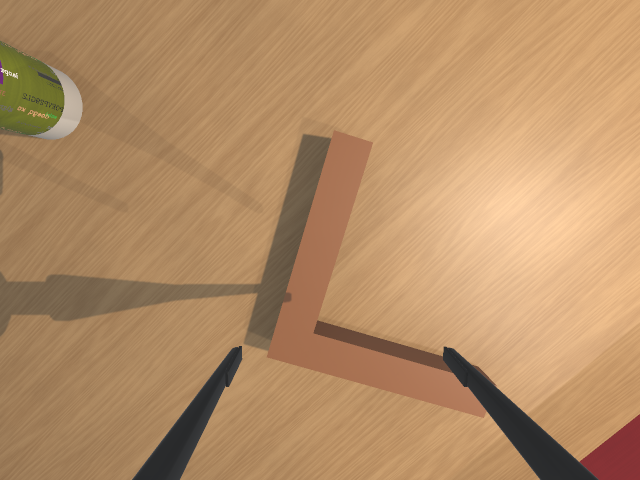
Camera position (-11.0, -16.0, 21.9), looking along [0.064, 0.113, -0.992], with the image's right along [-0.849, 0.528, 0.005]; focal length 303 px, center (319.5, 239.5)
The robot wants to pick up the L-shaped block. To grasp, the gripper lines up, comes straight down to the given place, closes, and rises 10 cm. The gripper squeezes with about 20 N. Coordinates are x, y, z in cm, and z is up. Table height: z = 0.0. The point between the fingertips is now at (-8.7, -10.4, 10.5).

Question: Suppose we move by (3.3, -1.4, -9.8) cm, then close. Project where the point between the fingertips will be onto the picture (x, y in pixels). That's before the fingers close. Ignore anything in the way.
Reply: (282, 292)

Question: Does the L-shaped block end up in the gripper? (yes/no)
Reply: yes

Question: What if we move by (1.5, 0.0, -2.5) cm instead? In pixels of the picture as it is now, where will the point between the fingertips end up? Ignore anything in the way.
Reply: (311, 342)

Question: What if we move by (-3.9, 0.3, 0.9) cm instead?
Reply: (441, 318)

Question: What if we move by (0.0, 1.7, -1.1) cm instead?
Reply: (361, 371)

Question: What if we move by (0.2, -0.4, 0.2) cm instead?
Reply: (333, 349)
